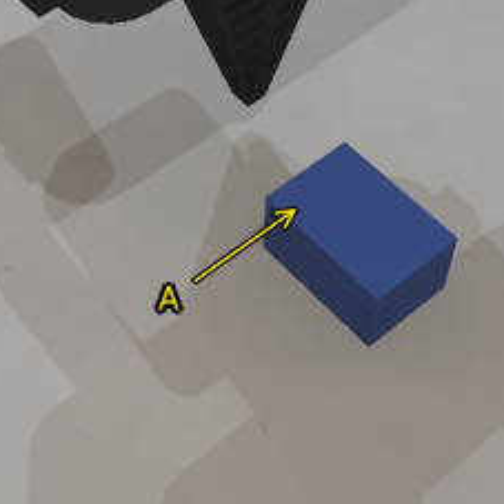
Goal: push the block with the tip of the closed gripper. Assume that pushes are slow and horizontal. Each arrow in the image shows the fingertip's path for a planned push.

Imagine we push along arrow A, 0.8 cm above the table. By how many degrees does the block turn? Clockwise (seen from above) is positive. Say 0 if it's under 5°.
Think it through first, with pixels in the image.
The push goes from [195, 280] to [294, 210].
In the image, it goes mostly right.
The center of mass is at [356, 242].
The push's line passes above the center of mass.
Pushing right, above the center of mass, turns it clockwise.
Answer: 30
